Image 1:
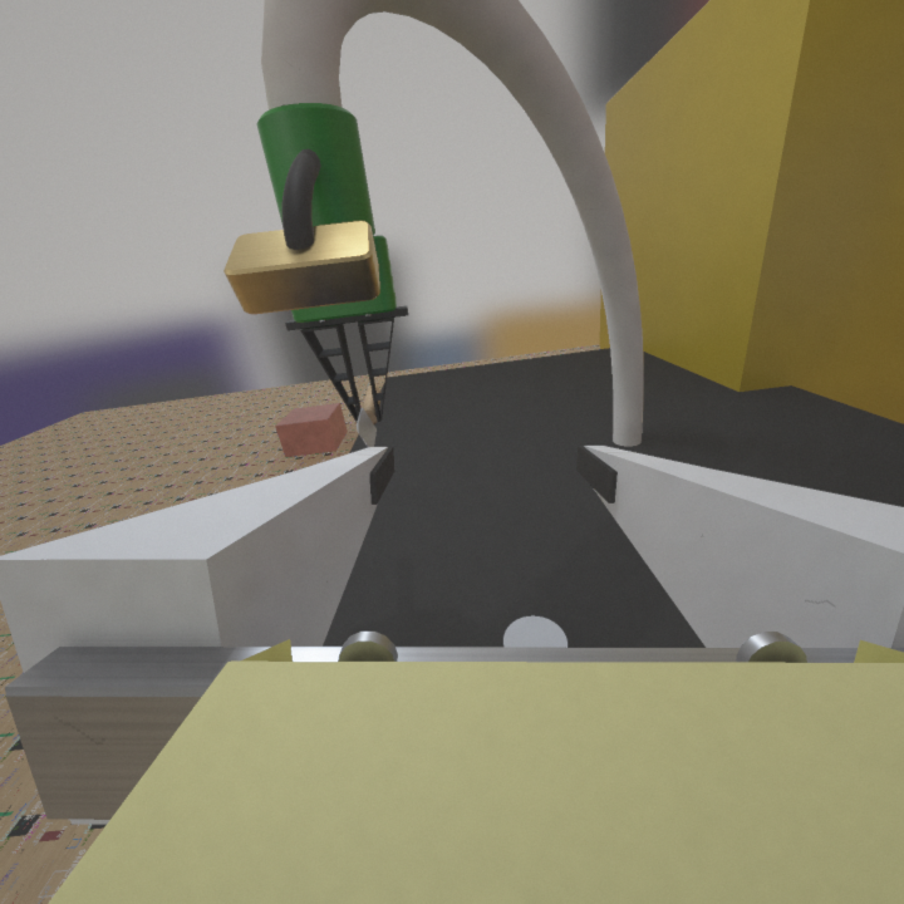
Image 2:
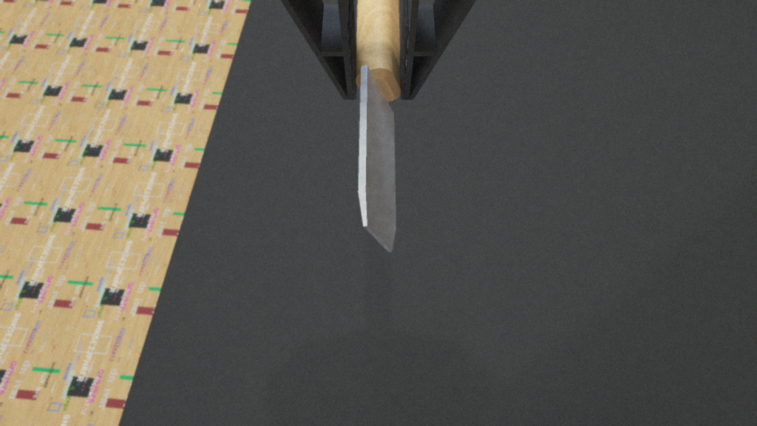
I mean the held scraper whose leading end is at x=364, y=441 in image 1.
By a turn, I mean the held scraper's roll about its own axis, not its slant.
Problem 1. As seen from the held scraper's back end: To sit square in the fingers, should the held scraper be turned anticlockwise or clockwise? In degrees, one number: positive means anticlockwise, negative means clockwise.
20.3
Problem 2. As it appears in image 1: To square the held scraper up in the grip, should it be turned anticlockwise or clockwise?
Clockwise
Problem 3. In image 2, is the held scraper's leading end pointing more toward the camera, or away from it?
Toward
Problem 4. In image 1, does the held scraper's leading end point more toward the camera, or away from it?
Toward
